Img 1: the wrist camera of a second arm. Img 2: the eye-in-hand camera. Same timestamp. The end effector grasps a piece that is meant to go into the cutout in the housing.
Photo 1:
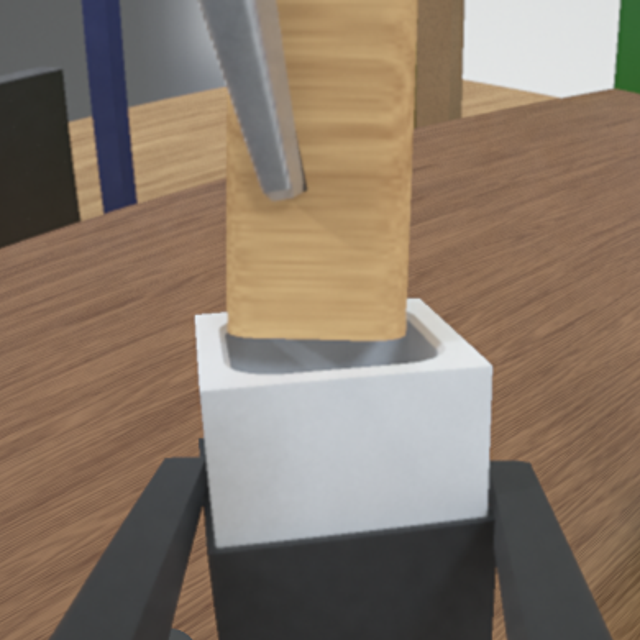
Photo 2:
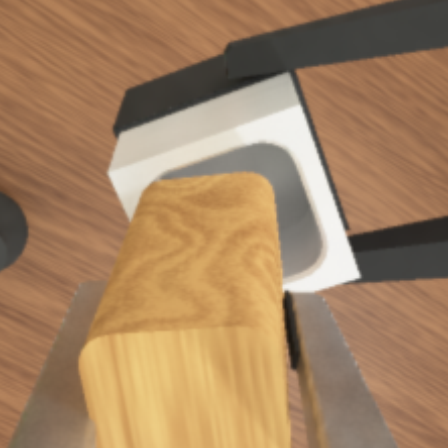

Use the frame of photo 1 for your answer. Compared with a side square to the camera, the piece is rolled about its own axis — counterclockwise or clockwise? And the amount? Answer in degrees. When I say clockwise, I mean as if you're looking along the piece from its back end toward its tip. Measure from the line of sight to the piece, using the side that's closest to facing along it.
4.3° clockwise
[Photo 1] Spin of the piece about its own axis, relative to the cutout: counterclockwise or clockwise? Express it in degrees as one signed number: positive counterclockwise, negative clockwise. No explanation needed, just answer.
-13.0
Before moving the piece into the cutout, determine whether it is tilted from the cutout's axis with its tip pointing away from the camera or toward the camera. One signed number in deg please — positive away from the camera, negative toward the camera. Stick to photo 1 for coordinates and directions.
-3.0
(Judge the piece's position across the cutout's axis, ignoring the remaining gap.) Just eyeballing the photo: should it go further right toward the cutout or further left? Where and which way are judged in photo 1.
It should go further right.
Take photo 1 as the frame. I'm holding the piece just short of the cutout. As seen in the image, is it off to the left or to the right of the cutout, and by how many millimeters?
To the left, 1 mm
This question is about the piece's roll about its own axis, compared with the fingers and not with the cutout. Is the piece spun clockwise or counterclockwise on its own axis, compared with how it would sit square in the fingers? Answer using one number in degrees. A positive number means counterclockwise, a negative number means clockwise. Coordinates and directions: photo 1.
+11.8
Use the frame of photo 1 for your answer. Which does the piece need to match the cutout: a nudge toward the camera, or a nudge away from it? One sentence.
It needs a nudge toward the camera.
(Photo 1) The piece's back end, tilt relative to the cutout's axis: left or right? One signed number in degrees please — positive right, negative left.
+2.7
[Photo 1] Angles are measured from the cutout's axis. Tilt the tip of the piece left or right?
Right
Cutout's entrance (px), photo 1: (326, 336)
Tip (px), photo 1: (320, 319)
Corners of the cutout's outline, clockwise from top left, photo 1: (222, 319), (400, 306), (451, 358), (232, 376)
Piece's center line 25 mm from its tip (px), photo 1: (322, 169)
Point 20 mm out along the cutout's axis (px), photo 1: (322, 214)
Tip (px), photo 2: (211, 237)
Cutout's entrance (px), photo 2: (236, 226)
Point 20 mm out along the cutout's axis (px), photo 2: (239, 273)
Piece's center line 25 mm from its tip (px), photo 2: (202, 296)
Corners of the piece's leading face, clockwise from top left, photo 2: (135, 182), (271, 169), (284, 291), (155, 300)
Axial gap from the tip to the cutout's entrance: 1 mm
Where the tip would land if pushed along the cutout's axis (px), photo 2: (211, 234)
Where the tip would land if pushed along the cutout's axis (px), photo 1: (320, 327)
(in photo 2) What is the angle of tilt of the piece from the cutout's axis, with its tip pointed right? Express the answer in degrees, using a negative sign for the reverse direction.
+3.4
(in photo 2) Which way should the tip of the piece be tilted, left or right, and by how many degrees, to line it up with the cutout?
Left, 3.4 degrees
